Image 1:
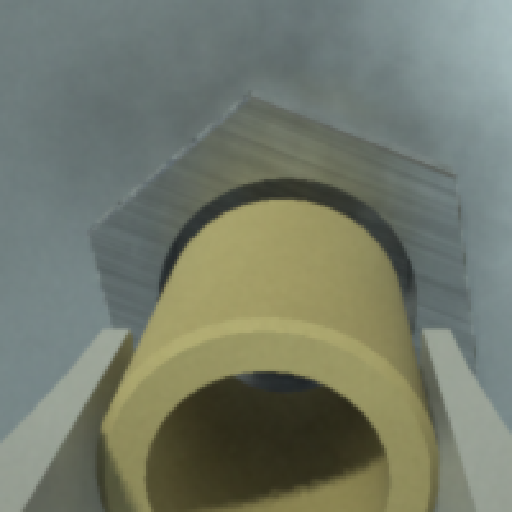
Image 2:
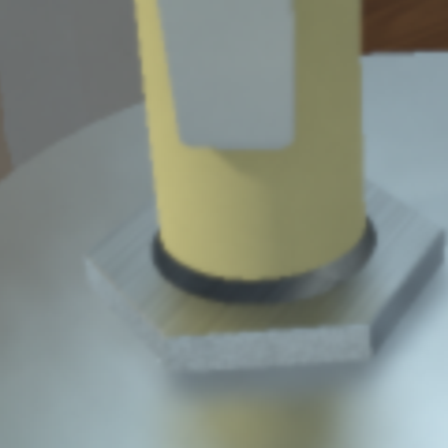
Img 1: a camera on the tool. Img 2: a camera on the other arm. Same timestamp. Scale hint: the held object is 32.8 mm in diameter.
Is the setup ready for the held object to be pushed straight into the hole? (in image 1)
Yes. It's lined up and straight, so push it straight in.
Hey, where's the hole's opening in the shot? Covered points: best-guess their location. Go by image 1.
(287, 306)
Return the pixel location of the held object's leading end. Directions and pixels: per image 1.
(284, 316)
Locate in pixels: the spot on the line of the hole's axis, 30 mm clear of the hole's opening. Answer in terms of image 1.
(278, 396)
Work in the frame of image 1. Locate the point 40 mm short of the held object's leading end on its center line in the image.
(270, 455)
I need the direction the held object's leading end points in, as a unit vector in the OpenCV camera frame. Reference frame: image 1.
[0.00, -0.37, 0.93]
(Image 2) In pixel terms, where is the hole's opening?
(263, 240)
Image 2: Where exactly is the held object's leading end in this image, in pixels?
(262, 223)
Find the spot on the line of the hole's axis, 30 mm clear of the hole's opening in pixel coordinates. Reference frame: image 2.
(250, 69)
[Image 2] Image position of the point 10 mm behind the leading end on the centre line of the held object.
(258, 167)
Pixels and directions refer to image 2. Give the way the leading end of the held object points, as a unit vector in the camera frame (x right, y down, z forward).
[0.01, 0.89, 0.46]
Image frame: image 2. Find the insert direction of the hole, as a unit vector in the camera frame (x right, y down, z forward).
[0.01, 0.89, 0.46]
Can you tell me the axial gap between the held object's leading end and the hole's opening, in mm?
3.5 mm
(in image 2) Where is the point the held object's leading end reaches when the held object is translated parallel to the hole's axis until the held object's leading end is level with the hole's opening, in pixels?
(264, 241)
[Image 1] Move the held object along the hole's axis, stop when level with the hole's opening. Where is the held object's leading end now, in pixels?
(285, 307)
